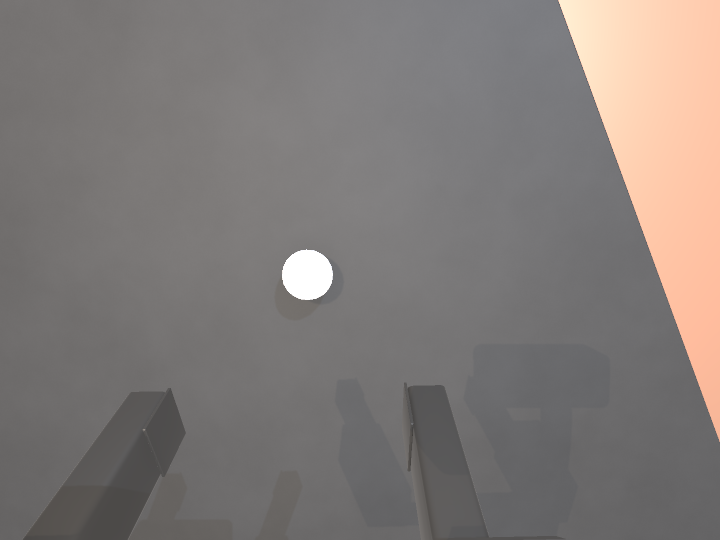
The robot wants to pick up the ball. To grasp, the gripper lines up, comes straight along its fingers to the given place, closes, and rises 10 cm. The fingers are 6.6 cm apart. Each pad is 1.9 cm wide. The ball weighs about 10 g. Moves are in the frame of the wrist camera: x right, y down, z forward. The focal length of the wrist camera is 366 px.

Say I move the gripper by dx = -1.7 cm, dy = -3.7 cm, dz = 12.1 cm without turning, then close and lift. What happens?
It's held firmly, and lifts cleanly.

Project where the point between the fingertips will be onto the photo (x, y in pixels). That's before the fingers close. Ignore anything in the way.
(300, 275)

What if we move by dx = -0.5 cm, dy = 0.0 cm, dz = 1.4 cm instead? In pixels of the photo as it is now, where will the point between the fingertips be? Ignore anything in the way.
(284, 392)

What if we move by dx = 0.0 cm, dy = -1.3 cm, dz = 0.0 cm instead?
(290, 363)

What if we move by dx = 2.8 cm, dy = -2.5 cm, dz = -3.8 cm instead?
(399, 354)

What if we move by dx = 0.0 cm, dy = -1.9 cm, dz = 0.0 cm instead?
(290, 344)

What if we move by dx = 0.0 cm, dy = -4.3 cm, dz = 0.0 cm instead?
(290, 264)

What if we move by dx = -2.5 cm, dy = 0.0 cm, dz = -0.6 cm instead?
(197, 416)

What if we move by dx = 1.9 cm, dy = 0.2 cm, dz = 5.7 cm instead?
(357, 365)

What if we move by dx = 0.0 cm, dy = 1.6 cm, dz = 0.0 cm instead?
(290, 462)
